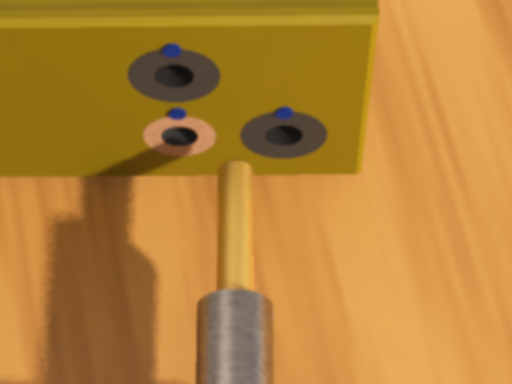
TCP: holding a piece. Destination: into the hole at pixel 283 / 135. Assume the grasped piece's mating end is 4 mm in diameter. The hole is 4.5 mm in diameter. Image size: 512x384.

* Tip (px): [235, 165]
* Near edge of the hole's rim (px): [283, 124]
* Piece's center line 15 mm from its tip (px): [235, 281]
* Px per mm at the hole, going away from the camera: 4.6
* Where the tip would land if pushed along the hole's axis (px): [235, 120]
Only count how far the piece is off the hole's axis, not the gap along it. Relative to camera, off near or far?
Near
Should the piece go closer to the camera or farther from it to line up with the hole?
Farther
